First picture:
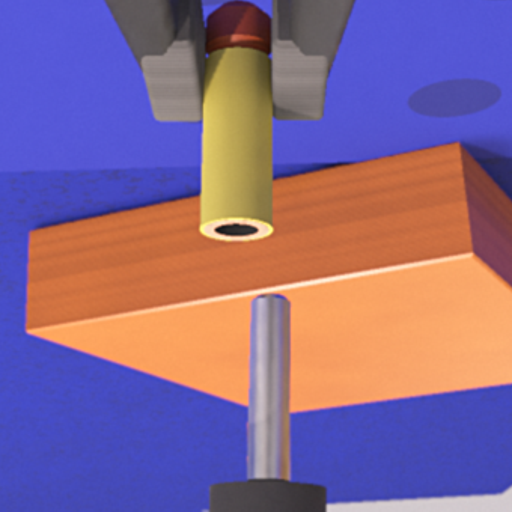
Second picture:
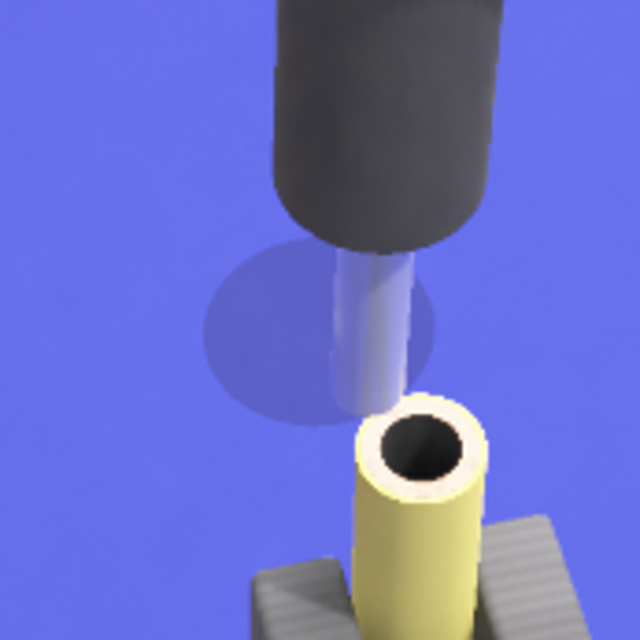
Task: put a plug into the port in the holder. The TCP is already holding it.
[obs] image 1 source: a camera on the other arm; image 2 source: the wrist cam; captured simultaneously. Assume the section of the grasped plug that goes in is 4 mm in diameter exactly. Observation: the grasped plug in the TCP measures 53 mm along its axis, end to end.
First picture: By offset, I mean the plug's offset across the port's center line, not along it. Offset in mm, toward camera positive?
1.0 mm

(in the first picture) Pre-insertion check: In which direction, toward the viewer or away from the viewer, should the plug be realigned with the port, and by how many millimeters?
Away from the viewer, 1.0 mm

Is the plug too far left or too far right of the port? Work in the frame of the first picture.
right
